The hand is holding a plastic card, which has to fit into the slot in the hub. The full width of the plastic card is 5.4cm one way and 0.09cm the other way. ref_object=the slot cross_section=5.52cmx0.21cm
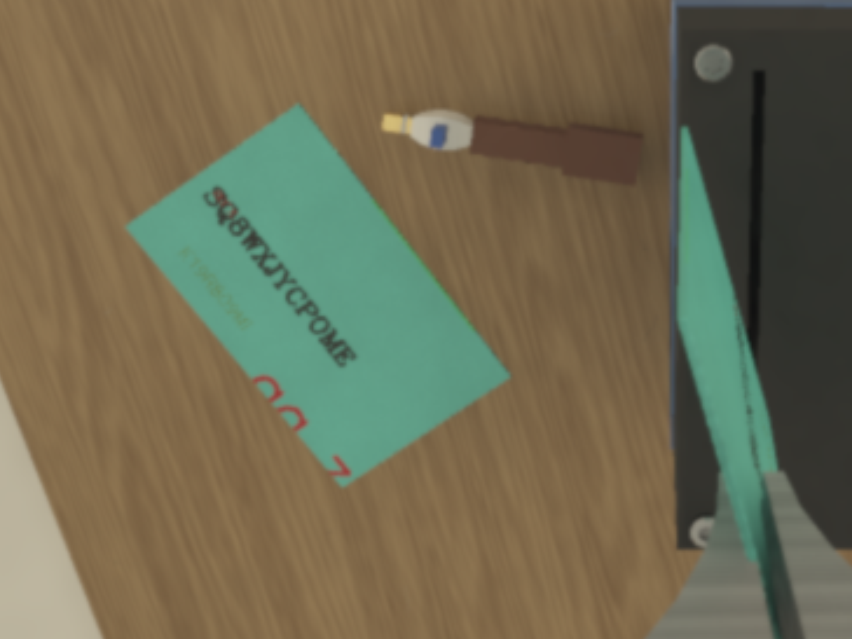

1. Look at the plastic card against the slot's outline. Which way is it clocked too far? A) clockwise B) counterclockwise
B

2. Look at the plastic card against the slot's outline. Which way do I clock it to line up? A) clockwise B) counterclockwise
A

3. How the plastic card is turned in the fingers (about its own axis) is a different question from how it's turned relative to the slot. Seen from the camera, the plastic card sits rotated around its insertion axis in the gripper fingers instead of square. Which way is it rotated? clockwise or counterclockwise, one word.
counterclockwise

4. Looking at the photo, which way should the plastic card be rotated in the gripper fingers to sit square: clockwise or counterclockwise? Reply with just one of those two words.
clockwise

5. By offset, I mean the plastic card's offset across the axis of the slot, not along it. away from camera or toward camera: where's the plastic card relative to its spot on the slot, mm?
away from camera, 5.7 mm

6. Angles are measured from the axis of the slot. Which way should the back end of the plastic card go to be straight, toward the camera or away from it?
Away from the camera, by 2°.

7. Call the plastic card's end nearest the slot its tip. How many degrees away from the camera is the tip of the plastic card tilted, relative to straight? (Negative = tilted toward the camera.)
2°

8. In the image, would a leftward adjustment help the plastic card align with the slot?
No

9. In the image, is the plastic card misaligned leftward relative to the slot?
Yes
